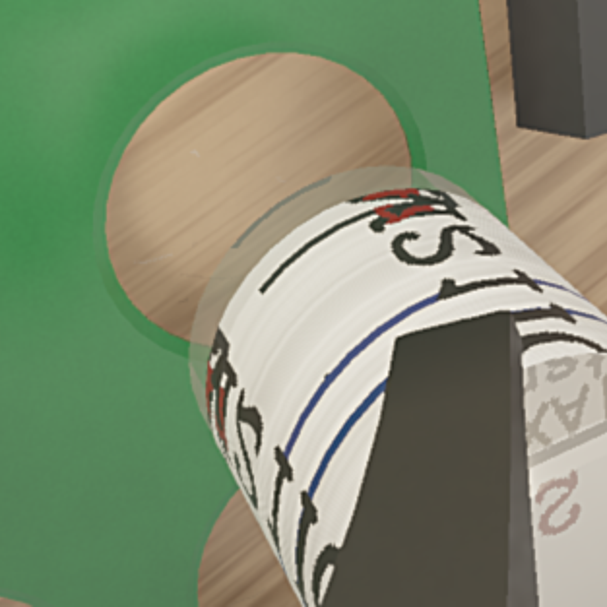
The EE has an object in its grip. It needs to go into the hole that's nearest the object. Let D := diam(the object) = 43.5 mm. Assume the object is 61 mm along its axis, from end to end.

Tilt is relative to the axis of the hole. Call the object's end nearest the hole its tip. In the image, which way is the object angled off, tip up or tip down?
Tip up
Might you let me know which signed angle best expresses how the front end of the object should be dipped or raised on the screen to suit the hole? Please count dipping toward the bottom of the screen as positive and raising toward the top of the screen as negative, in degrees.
+3°
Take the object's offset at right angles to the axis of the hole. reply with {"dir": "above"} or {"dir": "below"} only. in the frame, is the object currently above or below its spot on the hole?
{"dir": "below"}
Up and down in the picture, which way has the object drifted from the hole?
Down
